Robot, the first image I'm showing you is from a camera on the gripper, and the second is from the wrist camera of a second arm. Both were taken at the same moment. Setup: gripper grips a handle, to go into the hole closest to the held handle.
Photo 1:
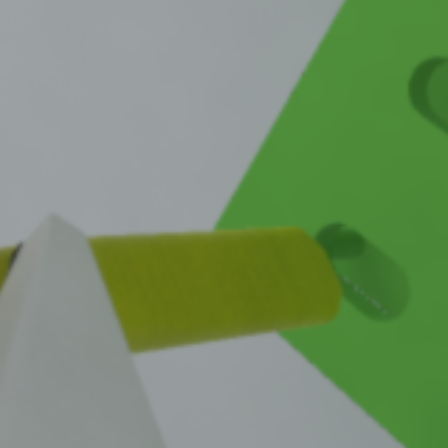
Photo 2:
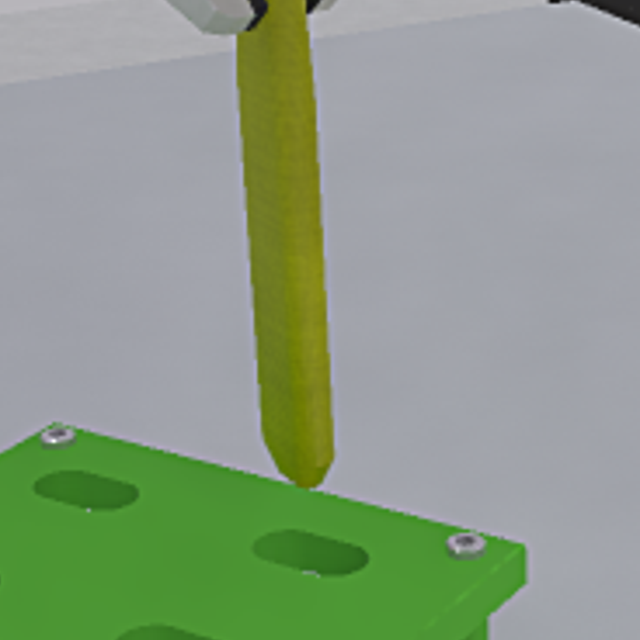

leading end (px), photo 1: (323, 273)
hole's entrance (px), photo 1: (359, 271)
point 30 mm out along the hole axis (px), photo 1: (240, 285)
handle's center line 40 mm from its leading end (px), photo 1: (138, 291)
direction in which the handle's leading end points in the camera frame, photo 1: [0.62, 0.13, 0.77]
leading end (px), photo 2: (300, 475)
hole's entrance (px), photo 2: (310, 552)
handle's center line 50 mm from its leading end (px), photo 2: (275, 86)
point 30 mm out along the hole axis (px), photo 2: (295, 334)
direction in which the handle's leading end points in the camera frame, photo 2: [0.04, 0.92, 0.39]
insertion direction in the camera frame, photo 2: [0.04, 0.92, 0.39]
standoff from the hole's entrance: 11.1 mm
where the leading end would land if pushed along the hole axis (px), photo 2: (305, 554)
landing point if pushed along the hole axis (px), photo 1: (363, 268)
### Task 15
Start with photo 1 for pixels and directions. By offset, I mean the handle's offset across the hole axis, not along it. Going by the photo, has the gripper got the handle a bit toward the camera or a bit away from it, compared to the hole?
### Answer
A bit toward the camera, 0.7 mm.
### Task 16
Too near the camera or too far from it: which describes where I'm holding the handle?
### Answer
Too near the camera.
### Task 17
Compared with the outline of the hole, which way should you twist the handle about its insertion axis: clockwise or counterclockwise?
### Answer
Twist it counterclockwise.
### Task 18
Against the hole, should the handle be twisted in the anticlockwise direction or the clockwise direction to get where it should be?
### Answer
anticlockwise
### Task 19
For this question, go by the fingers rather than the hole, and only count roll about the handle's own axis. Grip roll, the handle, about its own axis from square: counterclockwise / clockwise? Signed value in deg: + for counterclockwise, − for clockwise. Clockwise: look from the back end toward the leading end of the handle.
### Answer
-14
